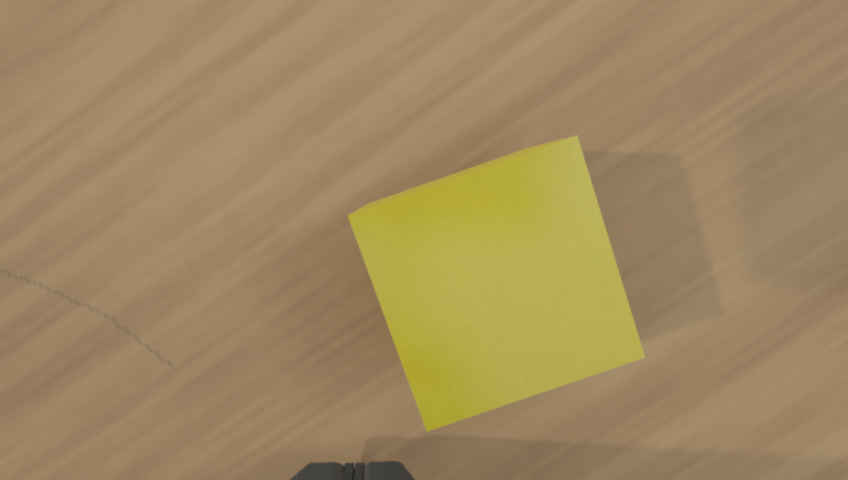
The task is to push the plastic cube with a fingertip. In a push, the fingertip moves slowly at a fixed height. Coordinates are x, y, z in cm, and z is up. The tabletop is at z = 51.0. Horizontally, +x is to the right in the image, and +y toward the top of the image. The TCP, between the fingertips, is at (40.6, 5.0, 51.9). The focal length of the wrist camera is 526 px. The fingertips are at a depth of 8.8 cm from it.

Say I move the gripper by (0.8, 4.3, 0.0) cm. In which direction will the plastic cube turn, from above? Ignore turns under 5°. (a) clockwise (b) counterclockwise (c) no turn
a

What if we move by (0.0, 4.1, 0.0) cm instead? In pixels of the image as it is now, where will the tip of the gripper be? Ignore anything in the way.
(351, 228)
